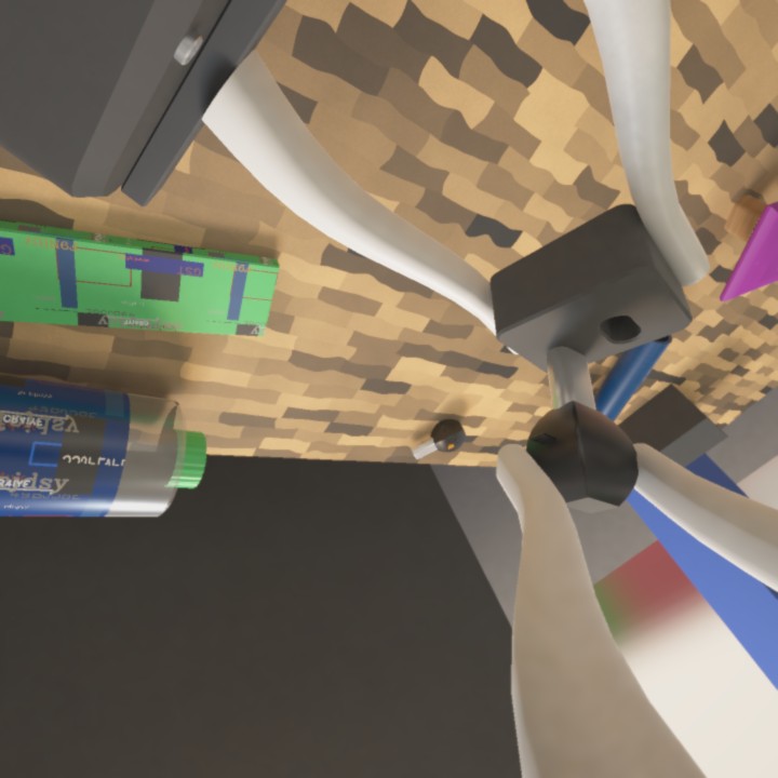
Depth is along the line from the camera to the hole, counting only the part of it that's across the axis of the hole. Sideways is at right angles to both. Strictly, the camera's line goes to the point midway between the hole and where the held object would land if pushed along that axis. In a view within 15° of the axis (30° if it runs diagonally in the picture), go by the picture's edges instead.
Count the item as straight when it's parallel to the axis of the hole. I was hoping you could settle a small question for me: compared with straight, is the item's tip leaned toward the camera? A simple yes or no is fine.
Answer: No

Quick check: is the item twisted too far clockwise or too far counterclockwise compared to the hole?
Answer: counterclockwise

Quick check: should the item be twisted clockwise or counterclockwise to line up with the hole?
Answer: clockwise

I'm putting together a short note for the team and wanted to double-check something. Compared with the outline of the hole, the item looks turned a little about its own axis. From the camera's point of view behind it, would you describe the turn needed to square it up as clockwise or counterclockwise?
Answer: Clockwise

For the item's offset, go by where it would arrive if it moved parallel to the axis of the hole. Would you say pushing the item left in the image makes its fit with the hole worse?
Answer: Yes

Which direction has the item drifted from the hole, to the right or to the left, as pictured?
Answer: It has drifted to the left.

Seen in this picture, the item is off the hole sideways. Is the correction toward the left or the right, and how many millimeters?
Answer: Toward the right, 13 mm

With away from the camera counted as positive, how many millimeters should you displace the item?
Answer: -5 mm

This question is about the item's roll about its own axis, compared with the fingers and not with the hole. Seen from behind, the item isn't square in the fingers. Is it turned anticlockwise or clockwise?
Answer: clockwise

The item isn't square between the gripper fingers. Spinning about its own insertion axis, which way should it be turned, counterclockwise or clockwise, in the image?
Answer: counterclockwise

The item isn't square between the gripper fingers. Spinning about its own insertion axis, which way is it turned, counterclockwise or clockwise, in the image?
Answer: clockwise
